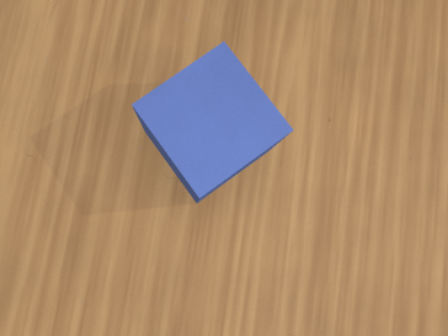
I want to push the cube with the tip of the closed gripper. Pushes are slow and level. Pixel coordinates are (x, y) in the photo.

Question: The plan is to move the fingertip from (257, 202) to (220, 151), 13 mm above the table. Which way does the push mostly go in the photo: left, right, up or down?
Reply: up

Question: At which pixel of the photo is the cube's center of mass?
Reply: (209, 130)

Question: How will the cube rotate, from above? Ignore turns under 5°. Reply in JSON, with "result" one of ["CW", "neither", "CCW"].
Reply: {"result": "neither"}
